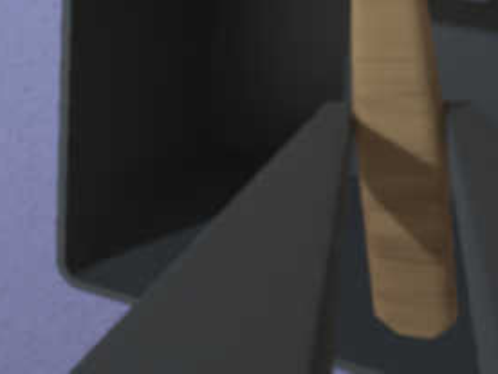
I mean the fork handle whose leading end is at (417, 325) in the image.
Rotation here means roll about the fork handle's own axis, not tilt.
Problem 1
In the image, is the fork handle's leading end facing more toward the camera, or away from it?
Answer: away
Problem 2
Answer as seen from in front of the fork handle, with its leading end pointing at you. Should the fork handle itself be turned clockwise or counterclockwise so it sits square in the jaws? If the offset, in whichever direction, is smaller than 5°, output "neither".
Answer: clockwise
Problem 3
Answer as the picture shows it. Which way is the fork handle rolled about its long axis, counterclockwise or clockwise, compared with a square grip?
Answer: clockwise
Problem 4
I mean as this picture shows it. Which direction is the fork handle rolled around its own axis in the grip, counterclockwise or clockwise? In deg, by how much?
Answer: 11° clockwise
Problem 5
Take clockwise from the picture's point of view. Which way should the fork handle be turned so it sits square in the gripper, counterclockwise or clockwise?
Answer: counterclockwise
